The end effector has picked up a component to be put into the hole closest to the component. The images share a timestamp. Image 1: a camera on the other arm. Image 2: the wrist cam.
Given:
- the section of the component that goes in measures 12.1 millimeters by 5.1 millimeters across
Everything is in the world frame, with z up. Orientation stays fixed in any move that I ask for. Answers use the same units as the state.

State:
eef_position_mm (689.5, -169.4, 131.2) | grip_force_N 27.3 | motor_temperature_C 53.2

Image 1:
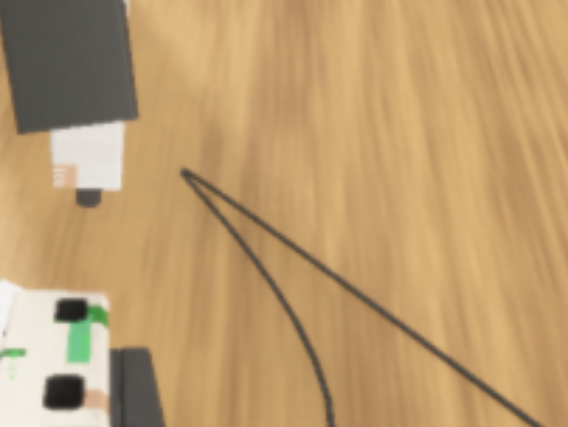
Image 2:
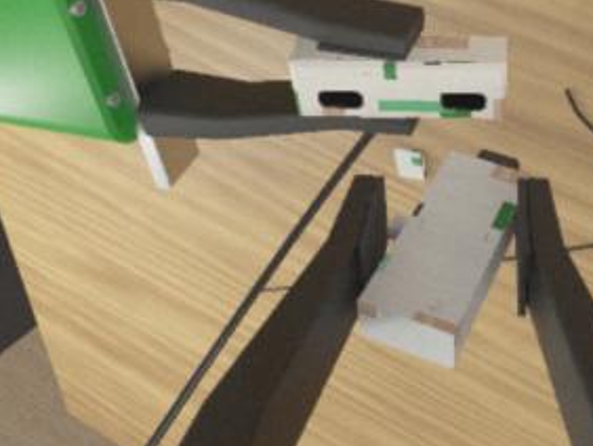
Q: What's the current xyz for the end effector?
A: (689.5, -169.4, 131.2)
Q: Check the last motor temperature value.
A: 53.2 C
